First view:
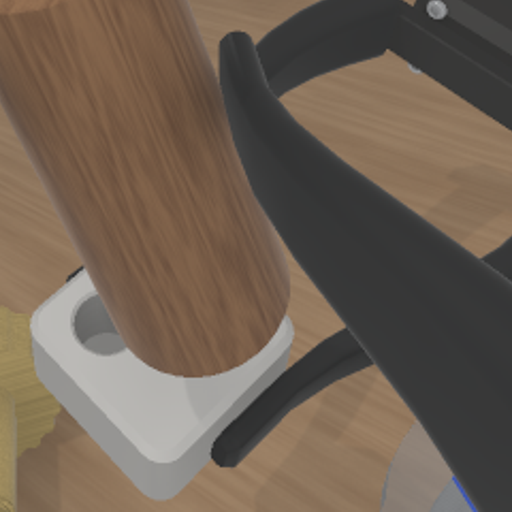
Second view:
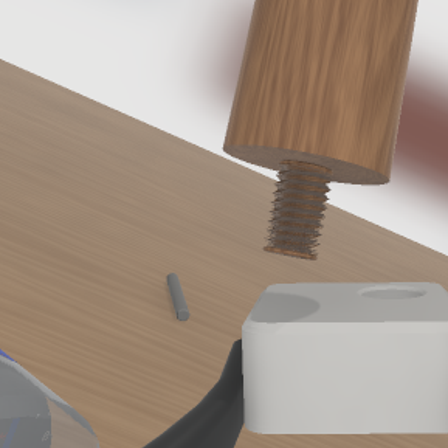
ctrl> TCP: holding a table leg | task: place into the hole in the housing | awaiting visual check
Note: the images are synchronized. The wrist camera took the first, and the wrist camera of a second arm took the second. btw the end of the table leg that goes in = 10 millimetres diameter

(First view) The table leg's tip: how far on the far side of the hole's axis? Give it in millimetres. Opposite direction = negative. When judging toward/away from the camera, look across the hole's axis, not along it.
-4.9
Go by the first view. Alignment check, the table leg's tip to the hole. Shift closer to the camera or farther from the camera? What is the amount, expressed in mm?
farther, 4.9 mm
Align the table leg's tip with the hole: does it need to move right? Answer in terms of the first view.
no
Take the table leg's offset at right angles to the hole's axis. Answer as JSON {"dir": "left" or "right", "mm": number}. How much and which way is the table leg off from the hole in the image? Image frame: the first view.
{"dir": "right", "mm": 19.7}
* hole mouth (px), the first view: [106, 321]
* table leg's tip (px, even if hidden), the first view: [219, 334]
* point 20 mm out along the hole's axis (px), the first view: [105, 262]
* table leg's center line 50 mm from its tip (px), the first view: [144, 164]
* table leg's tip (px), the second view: [289, 255]
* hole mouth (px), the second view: [391, 292]
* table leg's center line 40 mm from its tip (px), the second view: [332, 29]
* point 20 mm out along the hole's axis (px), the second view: [391, 183]
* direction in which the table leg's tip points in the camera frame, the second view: [-0.18, 0.98, -0.04]
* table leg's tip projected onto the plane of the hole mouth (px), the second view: [290, 303]
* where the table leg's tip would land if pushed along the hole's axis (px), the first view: [216, 357]
